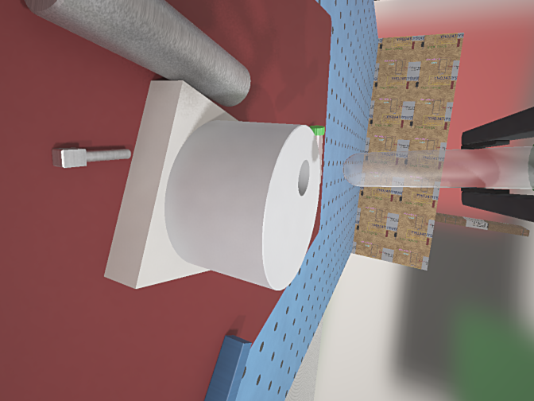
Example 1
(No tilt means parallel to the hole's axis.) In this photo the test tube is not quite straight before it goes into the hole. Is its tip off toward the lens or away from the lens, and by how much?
Away from the lens, 4°

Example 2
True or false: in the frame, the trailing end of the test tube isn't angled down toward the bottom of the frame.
True

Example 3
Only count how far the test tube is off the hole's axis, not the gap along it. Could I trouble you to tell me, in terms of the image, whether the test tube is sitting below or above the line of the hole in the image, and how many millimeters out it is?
Above, 7.6 mm

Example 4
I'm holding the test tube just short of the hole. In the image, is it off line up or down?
up

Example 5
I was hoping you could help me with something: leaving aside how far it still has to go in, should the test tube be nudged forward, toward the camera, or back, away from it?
forward
